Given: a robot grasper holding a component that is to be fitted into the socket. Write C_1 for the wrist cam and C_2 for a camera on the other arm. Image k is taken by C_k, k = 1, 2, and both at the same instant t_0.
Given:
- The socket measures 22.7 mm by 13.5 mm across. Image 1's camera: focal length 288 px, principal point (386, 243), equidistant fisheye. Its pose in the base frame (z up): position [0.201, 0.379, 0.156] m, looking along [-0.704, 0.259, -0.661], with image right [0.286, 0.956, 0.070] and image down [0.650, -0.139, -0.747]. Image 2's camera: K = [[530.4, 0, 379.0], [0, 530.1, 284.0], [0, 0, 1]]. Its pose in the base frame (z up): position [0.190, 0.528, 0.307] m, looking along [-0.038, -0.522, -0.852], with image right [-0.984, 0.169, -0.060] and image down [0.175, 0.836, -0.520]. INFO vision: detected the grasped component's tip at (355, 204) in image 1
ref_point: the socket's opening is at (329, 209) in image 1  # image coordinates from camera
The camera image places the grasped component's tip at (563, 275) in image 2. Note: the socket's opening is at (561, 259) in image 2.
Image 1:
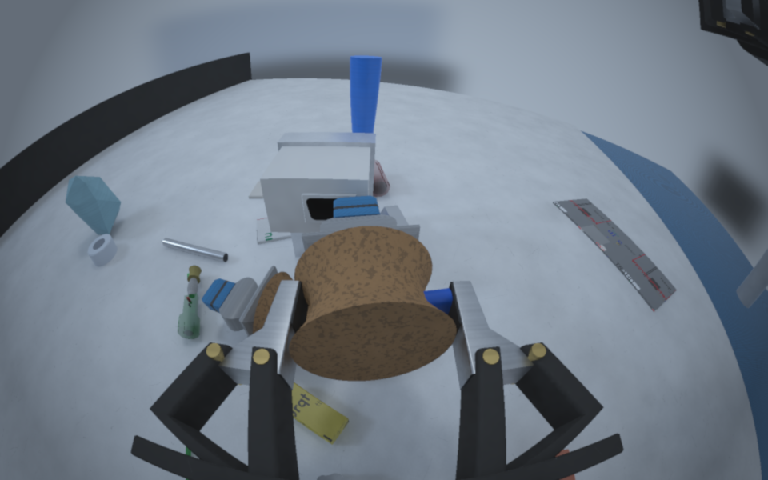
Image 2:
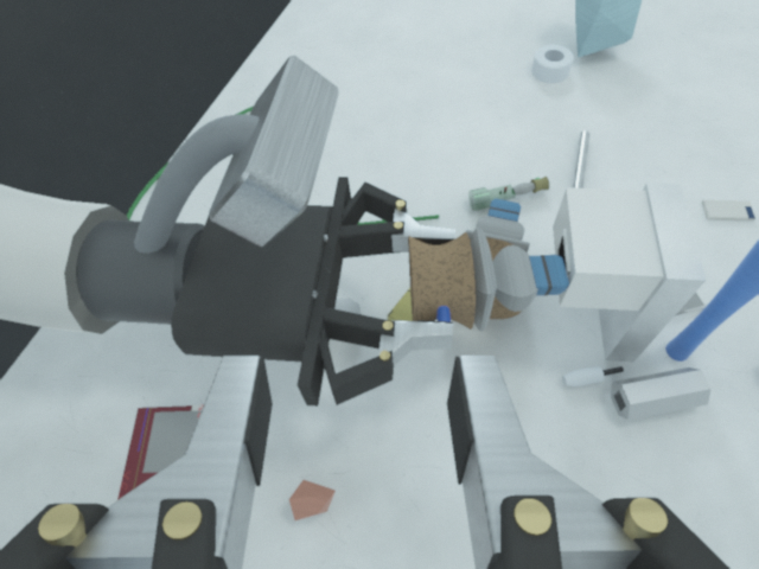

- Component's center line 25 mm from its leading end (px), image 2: (512, 278)
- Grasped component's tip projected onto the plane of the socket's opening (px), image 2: (565, 275)
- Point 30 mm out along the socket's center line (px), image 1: (319, 251)
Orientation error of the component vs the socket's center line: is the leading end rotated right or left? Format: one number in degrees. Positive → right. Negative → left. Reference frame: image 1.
-7
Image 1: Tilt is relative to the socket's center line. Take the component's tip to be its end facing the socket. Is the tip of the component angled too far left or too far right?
Too far left
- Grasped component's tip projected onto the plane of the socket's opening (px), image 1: (355, 203)
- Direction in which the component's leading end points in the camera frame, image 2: [1.00, -0.05, -0.03]
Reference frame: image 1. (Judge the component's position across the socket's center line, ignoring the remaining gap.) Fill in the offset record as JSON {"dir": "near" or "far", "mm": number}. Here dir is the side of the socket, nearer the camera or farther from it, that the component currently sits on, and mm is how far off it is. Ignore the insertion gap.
{"dir": "near", "mm": 6}
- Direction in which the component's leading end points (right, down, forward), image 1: [-0.15, -0.66, 0.74]
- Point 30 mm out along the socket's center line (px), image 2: (502, 256)
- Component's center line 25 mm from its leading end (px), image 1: (359, 238)
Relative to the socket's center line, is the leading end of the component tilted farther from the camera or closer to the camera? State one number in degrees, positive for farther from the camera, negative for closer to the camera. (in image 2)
4
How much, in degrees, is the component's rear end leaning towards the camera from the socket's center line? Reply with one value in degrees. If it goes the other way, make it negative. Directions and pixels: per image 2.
4
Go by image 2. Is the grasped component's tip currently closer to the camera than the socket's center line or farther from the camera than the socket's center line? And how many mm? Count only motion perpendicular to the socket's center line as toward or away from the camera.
11 mm closer
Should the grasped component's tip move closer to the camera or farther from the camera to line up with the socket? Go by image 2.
Farther
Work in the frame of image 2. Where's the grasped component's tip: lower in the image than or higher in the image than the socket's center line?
Lower
